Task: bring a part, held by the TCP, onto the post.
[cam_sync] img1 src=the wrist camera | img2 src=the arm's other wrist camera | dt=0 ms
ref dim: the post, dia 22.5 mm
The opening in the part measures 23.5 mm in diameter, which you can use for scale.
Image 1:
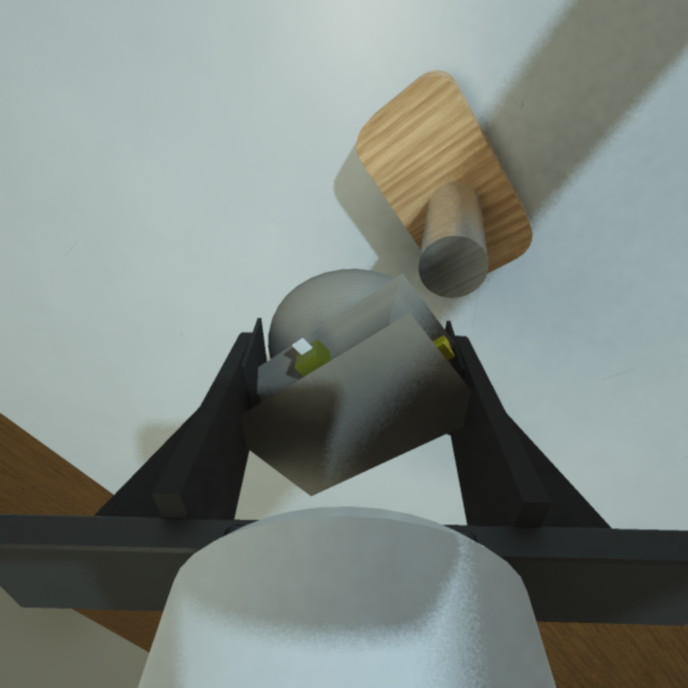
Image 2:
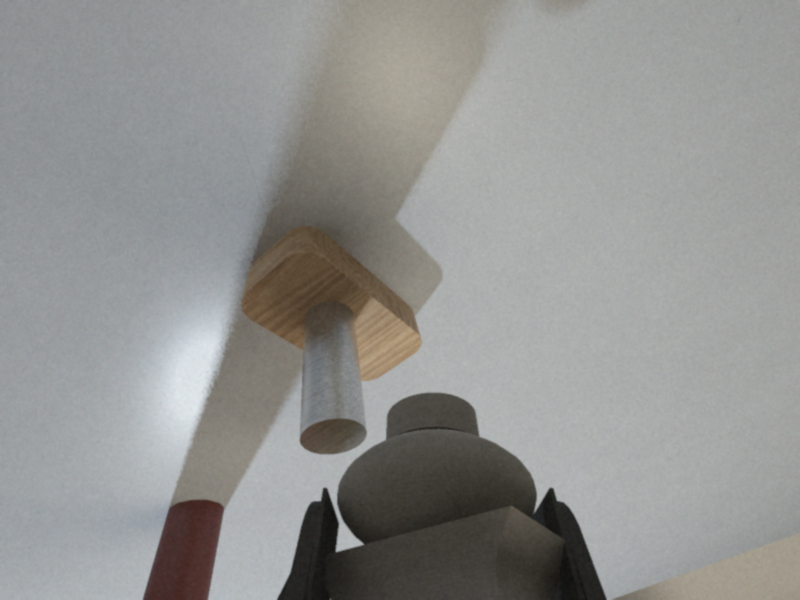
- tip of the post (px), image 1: (452, 268)
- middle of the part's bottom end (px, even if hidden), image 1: (353, 307)
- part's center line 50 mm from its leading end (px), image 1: (351, 408)
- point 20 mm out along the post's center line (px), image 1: (452, 298)
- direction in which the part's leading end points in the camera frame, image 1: [0.02, -0.59, 0.80]
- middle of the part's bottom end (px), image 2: (431, 417)
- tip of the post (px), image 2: (333, 437)
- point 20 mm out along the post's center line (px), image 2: (335, 498)
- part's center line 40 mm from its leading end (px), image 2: (439, 574)
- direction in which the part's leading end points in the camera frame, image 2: [0.00, -0.65, 0.76]
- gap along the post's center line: 7.6 mm
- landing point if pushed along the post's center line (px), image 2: (426, 397)
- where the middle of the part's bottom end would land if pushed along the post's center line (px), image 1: (357, 296)
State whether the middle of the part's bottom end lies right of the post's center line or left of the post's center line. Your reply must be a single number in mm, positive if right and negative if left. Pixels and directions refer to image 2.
32.1
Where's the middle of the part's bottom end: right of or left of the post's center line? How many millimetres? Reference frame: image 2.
right, 32.1 mm
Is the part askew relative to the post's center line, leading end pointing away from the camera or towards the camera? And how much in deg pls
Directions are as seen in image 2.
towards, 0.7°
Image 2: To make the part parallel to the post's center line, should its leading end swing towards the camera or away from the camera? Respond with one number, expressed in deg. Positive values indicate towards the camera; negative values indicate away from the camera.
-0.7
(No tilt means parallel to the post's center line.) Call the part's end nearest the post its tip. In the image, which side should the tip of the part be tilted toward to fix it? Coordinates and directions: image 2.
Left
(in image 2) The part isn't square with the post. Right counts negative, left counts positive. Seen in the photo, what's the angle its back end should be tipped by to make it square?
-10.4°
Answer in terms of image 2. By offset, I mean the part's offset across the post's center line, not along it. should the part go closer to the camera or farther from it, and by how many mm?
farther from the camera, 13.9 mm
